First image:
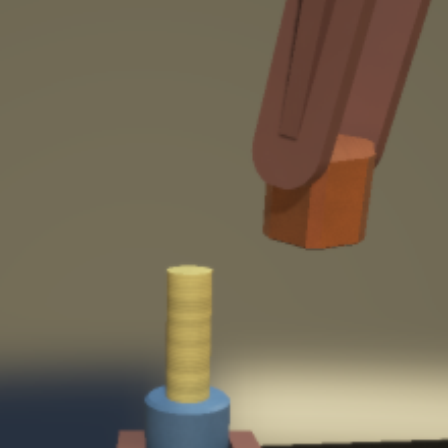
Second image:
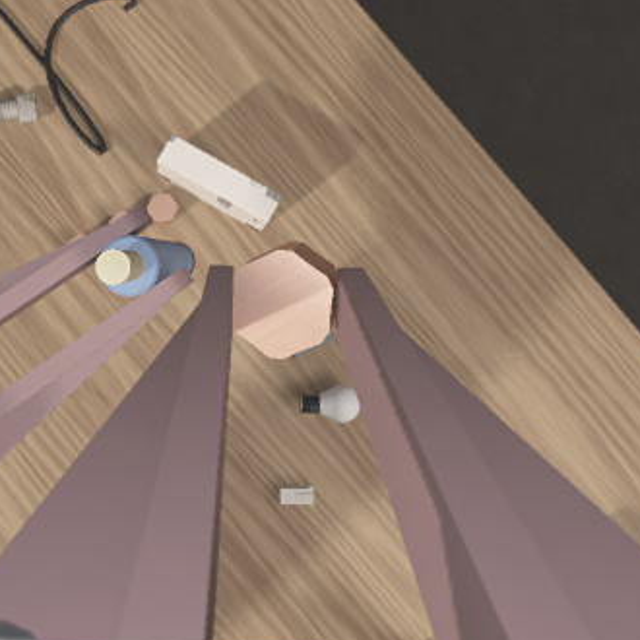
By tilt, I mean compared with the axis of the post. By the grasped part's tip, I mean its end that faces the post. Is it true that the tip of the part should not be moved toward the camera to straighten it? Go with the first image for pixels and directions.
No

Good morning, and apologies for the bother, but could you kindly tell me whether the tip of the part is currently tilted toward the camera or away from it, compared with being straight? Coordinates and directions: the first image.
Away

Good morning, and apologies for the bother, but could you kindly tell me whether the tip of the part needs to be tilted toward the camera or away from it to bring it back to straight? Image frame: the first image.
Toward

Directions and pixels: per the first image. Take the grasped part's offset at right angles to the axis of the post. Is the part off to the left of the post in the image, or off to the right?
It's off to the right.

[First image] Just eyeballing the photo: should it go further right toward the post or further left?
It should go further left.

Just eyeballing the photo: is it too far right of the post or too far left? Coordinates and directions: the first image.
It's too far right.

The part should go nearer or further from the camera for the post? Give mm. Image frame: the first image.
Nearer, 28.5 mm.
